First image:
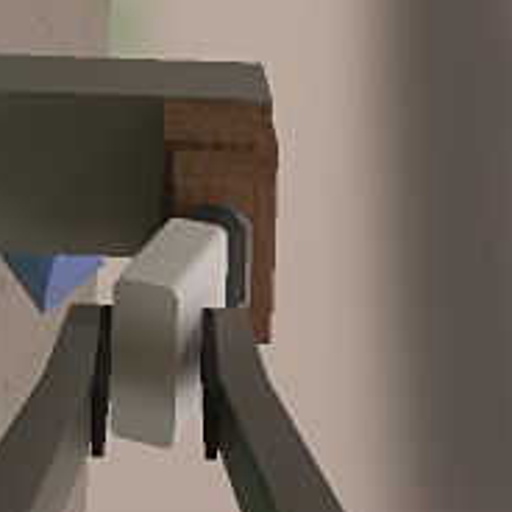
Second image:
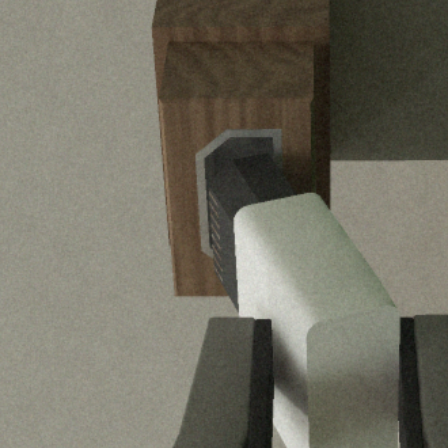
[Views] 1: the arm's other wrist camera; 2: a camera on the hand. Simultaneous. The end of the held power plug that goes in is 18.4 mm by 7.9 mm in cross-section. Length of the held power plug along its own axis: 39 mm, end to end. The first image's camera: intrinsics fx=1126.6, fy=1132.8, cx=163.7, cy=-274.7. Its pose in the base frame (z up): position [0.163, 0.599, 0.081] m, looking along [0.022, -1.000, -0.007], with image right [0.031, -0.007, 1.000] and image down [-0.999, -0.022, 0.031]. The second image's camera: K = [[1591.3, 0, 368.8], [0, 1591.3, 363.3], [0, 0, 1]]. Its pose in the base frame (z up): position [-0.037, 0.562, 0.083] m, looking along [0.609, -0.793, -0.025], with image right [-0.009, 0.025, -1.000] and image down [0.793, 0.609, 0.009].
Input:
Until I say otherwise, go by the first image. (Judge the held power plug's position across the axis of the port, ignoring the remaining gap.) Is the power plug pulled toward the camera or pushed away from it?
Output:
pulled

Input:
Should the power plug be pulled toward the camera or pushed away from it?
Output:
pushed

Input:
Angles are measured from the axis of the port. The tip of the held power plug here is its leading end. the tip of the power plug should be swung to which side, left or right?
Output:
left

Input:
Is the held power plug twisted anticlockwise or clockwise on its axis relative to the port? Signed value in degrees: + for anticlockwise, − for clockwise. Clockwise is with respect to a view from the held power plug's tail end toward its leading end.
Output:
0.3

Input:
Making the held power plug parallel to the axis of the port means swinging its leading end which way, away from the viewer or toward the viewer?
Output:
Toward

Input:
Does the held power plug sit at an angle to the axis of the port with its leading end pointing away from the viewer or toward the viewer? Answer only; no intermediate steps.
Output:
Away

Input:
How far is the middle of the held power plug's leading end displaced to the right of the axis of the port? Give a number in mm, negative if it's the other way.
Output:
0.3

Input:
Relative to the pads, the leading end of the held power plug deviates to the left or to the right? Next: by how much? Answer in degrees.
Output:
20.6° right
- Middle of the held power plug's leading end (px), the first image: [223, 257]
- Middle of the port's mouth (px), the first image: [222, 263]
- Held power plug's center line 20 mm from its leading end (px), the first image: [185, 306]
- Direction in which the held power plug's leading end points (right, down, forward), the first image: [0.36, 0.03, 0.93]
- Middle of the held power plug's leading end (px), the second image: [240, 221]
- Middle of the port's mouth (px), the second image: [241, 203]
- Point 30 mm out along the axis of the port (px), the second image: [230, 345]
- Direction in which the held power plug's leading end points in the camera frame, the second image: [-0.37, -0.57, 0.73]
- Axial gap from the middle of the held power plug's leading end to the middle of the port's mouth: 1.5 mm
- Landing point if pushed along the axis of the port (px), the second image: [240, 215]
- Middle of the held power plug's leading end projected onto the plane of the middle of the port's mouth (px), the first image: [222, 253]
